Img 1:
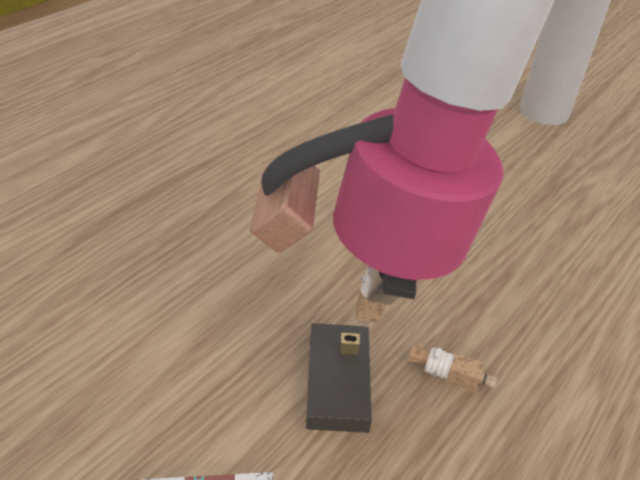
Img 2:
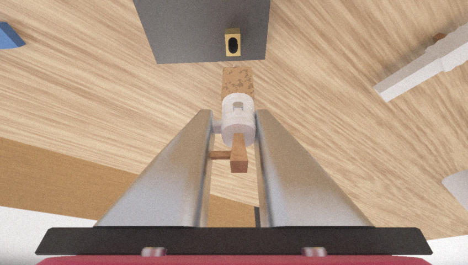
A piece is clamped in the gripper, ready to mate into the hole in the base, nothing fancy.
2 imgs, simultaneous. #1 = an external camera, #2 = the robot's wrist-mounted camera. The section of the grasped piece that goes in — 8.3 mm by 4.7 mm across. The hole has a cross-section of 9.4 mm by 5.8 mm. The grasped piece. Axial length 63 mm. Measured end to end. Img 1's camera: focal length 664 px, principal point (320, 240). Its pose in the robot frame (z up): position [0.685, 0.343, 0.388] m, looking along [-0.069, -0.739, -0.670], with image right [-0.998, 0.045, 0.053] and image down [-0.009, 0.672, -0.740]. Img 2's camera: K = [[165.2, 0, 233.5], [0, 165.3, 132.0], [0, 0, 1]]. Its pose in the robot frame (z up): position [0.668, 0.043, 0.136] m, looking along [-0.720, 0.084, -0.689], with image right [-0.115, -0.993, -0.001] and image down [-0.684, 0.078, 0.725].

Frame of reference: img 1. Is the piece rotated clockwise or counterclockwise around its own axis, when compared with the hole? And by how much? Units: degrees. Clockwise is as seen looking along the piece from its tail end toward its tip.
1° clockwise
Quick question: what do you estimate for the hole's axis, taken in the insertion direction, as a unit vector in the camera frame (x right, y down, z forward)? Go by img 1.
[-0.05, 0.74, 0.67]
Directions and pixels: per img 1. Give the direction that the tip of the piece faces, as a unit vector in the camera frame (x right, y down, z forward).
[-0.19, 0.72, 0.66]
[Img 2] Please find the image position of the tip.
(237, 68)
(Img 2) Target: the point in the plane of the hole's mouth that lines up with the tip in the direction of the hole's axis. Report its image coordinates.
(236, 58)
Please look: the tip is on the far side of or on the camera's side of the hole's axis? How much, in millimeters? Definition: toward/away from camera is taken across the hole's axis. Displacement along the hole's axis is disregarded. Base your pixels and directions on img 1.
3.1 mm to the far side
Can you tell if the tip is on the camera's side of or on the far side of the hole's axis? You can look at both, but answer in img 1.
Far side
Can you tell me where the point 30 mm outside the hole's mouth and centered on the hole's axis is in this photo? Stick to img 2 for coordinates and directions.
(232, 67)
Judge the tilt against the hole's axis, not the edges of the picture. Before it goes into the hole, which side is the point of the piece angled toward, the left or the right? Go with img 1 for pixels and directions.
It's angled toward the left.
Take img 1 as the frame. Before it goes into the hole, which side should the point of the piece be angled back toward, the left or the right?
It should be angled back toward the right.
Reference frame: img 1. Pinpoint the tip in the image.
(363, 323)
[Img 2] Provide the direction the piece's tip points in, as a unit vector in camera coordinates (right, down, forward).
[0.00, -0.81, 0.58]
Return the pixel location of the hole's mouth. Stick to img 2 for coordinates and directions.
(233, 45)
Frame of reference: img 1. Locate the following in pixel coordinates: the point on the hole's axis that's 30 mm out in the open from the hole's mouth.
(354, 309)
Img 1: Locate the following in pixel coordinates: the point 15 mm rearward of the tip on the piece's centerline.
(368, 309)
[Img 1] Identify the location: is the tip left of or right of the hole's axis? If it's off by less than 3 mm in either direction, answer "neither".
Right
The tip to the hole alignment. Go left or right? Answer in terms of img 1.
Left
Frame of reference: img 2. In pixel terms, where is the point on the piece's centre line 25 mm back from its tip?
(237, 97)
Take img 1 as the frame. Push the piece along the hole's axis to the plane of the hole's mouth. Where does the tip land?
(361, 336)
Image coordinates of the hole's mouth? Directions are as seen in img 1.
(350, 338)
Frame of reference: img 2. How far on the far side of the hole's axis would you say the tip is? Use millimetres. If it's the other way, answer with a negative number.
7.8
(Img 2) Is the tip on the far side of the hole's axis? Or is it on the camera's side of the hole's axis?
Far side
